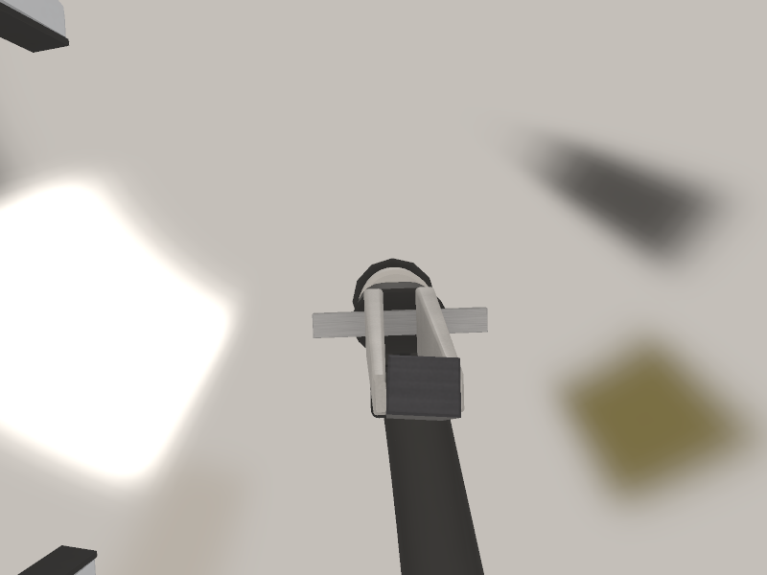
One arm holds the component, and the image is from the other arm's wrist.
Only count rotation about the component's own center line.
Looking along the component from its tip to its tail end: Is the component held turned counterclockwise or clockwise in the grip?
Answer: clockwise
